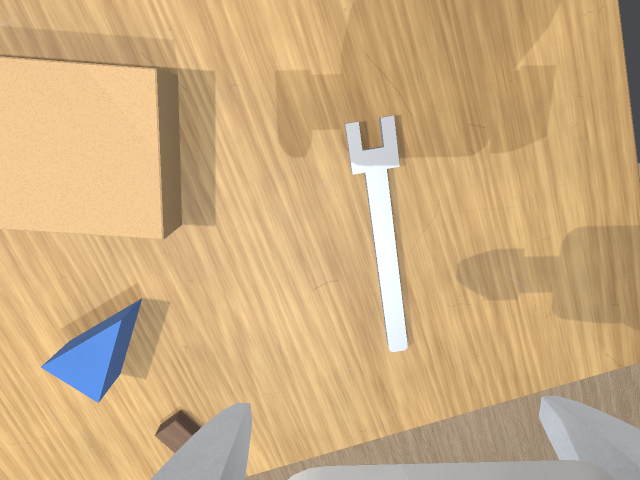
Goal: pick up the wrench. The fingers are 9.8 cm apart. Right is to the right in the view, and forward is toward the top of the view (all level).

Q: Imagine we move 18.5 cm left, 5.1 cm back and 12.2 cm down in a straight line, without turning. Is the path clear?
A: Yes.
